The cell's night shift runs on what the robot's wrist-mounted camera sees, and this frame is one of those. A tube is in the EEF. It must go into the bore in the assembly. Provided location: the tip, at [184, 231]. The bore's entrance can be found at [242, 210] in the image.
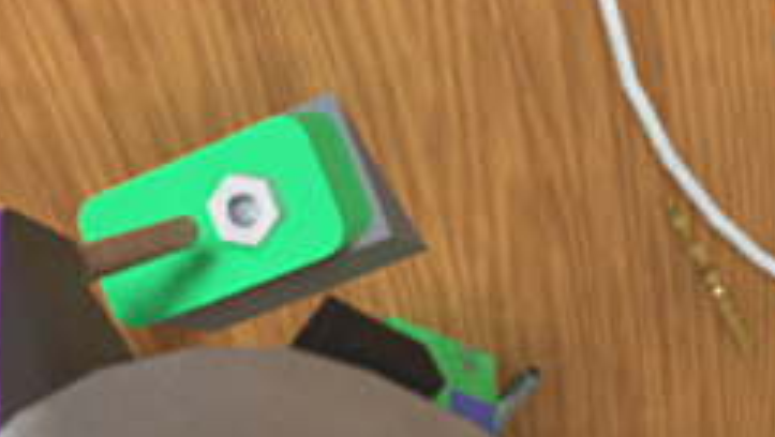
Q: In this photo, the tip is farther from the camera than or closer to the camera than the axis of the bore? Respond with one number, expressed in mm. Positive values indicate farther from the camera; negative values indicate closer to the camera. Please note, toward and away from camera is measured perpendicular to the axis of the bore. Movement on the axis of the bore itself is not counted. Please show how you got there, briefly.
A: Tip at [184, 231], bore at [242, 210]
Gap along the axis ≈ 31.9 mm
Pushed straight in, it lands at [241, 213]
Its miss has a component of 1.9 px farther from the camera
Scale that way ≈ 4.54 px/mm
Offset = 1.9 / 4.54 = 0.4 mm
So: 0.4
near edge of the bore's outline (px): [257, 205]
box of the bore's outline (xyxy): [226, 193, 257, 226]
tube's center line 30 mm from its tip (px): [115, 253]
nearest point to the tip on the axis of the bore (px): [185, 228]
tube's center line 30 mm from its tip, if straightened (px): [115, 253]
